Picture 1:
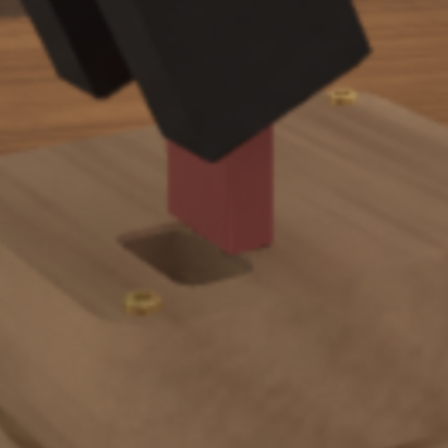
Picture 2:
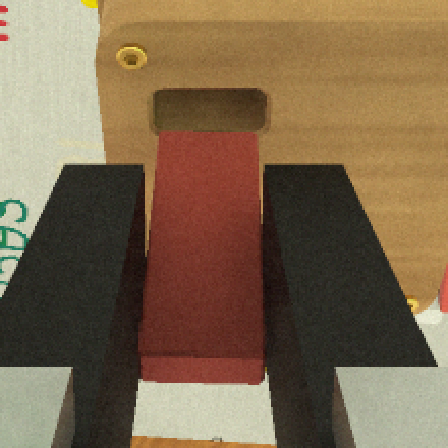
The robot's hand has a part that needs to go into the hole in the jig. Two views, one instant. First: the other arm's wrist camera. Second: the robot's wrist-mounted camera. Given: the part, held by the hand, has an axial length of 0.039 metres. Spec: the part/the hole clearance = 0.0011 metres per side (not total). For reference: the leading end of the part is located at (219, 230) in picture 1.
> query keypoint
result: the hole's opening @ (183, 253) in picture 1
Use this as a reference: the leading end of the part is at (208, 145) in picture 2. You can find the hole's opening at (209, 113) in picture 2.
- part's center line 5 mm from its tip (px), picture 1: (219, 190)
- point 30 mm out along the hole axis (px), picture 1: (176, 3)
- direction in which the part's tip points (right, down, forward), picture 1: [0.01, 0.94, 0.35]
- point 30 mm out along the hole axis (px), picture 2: (210, 271)
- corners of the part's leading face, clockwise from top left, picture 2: (162, 131), (254, 133), (252, 158), (163, 157)
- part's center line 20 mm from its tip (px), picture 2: (205, 245)
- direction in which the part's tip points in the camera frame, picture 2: [0.02, -0.65, 0.76]
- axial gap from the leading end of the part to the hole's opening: 0.19 cm
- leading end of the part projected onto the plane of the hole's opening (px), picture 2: (208, 137)
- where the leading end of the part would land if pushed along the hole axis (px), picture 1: (220, 245)
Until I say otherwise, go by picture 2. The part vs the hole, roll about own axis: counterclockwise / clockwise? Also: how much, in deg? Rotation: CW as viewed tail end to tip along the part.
0°
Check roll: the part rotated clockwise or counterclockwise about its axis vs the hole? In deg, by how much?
0°
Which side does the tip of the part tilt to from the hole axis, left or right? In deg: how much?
1° right
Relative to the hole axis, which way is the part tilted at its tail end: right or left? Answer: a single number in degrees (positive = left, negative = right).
+1
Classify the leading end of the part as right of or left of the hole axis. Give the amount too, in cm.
0.03 cm left
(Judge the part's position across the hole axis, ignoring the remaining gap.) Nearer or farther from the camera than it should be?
farther
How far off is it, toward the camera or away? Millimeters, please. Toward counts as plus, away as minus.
-4.8 mm
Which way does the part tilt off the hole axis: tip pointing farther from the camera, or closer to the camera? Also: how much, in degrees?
0°
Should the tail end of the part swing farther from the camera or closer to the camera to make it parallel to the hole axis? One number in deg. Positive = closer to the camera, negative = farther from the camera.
0
